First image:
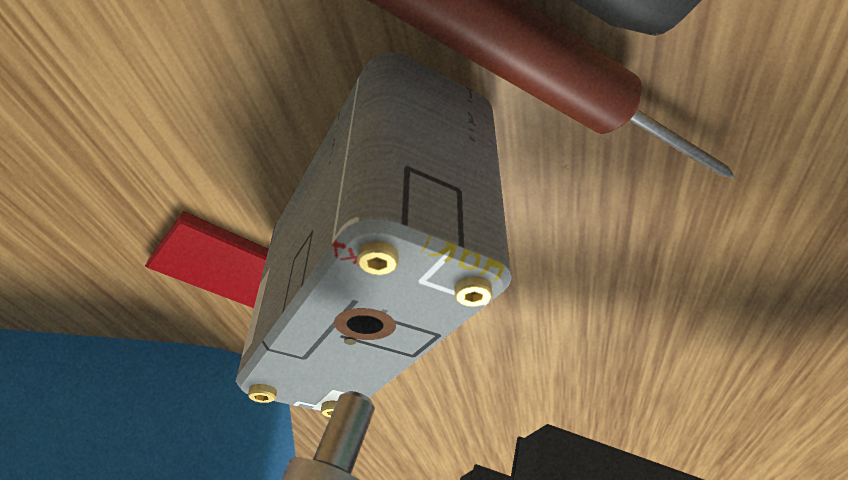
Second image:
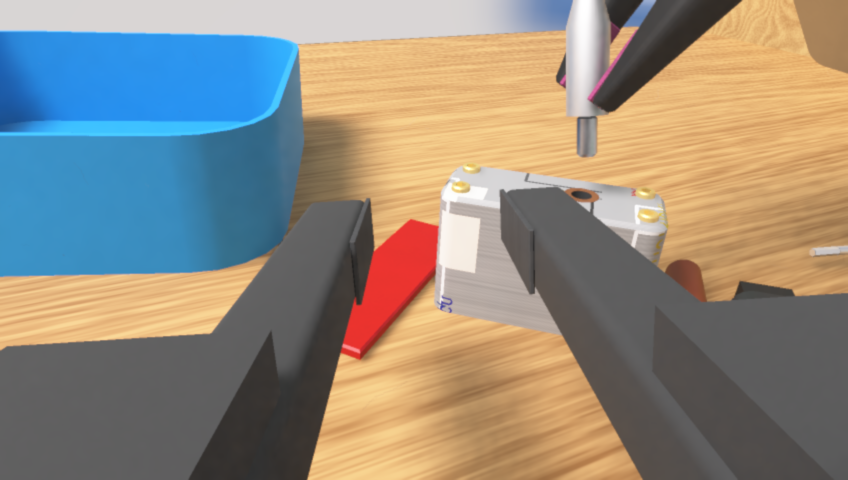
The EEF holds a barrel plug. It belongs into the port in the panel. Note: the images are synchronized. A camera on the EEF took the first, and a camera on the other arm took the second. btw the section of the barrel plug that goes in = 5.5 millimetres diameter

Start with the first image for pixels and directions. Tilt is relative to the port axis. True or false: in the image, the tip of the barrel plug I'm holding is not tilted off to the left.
True

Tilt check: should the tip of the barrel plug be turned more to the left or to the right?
left

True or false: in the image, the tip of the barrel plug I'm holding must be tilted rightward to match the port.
False

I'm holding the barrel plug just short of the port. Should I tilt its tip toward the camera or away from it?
Away from the camera.

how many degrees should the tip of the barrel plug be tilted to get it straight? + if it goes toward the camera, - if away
-4°

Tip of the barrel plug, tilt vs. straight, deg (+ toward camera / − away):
4°

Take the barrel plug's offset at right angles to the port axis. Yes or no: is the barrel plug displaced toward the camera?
No
